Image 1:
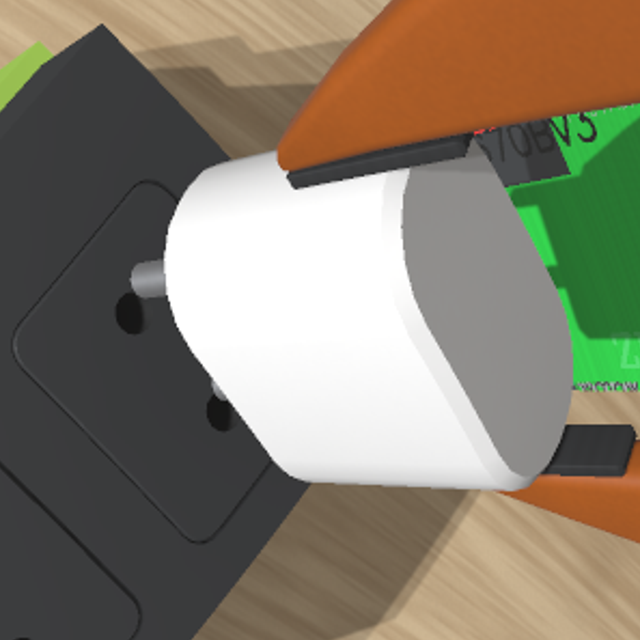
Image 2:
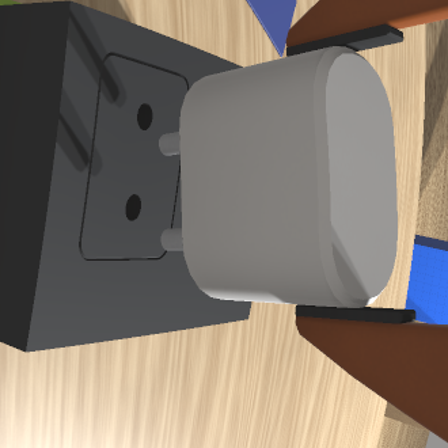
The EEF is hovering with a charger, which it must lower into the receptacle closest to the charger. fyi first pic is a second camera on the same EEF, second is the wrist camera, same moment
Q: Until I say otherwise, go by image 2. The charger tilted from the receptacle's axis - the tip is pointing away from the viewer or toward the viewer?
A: Away

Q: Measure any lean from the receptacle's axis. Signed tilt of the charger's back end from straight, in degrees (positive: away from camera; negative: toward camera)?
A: -13°

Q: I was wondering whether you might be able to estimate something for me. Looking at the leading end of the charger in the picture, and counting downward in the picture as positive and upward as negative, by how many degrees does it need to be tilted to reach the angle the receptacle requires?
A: -11°

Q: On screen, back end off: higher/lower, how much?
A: Higher, 11°

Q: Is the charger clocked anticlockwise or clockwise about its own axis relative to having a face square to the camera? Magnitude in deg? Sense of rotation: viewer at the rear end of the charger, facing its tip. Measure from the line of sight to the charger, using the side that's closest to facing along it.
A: Clockwise, 6°
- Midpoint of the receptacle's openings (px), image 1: (180,362)
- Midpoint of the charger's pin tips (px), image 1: (182,333)
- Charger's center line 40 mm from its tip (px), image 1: (443,311)
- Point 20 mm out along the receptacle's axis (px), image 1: (258,359)
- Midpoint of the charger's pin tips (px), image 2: (166,192)
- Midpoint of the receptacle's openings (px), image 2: (139,162)
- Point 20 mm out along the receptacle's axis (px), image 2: (221,174)
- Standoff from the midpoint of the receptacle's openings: 7.6 mm
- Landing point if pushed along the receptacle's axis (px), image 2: (136,186)
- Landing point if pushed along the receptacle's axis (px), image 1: (155,335)
